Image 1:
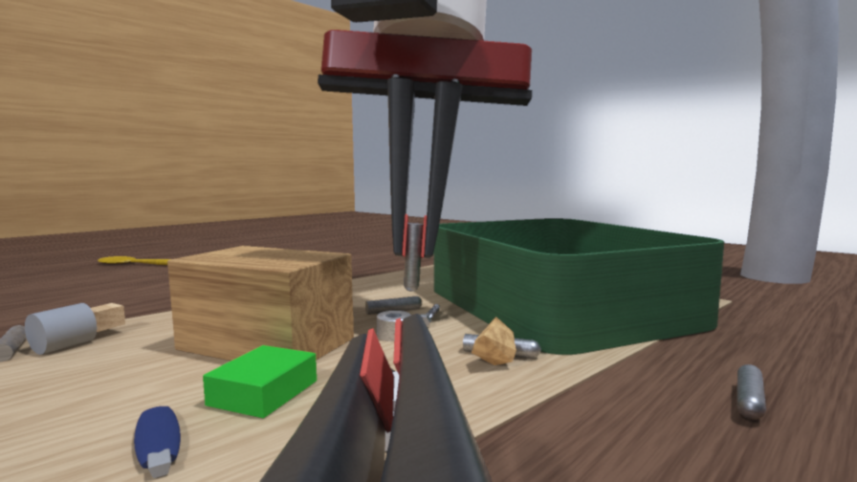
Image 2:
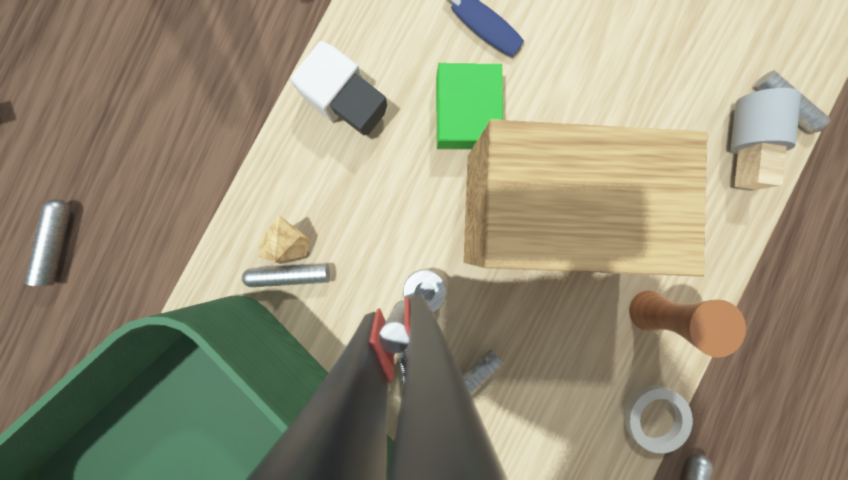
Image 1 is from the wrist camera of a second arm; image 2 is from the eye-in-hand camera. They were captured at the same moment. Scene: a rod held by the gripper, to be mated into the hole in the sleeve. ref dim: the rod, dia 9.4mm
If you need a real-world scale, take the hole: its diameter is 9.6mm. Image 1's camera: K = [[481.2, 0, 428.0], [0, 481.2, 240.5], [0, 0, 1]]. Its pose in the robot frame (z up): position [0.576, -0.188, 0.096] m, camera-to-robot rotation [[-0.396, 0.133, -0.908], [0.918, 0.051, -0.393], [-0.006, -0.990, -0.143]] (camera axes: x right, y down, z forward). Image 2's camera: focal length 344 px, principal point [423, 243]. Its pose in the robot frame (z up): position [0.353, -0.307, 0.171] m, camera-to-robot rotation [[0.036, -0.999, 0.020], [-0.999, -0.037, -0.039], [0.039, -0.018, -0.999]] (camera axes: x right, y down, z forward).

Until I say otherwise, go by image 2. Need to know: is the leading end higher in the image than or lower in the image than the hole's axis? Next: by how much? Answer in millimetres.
Lower, 5.2 mm
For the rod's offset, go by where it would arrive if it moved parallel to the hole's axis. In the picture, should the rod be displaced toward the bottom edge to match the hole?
No
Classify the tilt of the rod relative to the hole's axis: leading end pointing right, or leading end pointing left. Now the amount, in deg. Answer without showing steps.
Right, 4°
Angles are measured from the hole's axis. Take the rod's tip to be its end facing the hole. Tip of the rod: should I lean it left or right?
Left.
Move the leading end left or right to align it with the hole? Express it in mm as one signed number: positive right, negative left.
8.8
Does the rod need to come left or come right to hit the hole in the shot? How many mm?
Right, 8.8 mm
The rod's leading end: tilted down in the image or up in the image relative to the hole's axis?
Up
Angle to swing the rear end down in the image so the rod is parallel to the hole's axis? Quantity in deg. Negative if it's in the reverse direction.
-3
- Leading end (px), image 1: [410, 291]
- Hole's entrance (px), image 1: [393, 315]
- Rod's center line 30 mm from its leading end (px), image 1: [414, 240]
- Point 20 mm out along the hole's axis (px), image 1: [393, 281]
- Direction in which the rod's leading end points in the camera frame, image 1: [-0.07, 0.99, 0.12]
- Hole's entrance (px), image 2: [424, 292]
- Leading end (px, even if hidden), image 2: [405, 308]
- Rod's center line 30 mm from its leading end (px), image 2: [397, 329]
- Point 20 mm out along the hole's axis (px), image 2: [426, 298]
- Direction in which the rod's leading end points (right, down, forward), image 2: [0.02, -0.03, 1.00]
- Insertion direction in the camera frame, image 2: [-0.04, 0.02, 1.00]
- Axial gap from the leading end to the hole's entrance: 13.9 mm
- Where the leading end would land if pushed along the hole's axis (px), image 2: [405, 303]
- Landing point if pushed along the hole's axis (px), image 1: [411, 314]
